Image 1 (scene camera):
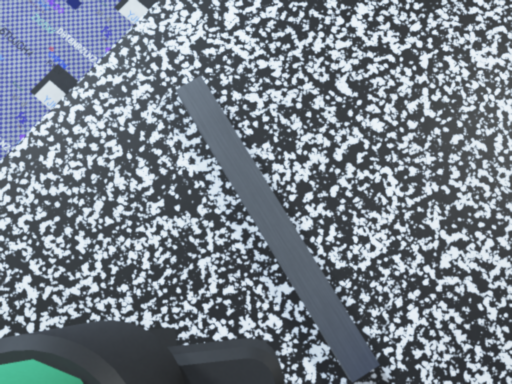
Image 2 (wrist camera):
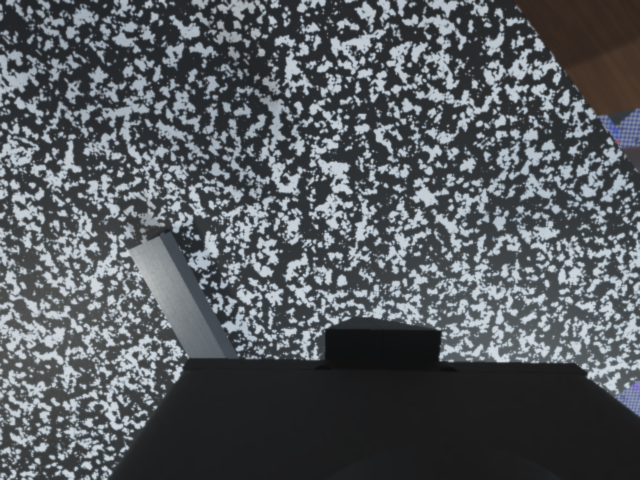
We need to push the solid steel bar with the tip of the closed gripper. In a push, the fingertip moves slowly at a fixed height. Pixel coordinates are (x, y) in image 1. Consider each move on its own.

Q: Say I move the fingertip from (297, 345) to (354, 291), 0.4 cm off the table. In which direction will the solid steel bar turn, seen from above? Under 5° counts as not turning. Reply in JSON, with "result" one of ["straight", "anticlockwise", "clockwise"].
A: {"result": "anticlockwise"}

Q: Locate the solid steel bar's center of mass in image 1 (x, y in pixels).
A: (272, 221)

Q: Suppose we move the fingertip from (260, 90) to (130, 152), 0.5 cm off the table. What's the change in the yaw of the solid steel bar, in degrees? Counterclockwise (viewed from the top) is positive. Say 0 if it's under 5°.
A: 30

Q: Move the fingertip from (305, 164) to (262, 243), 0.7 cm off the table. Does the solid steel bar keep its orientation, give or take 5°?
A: Yes
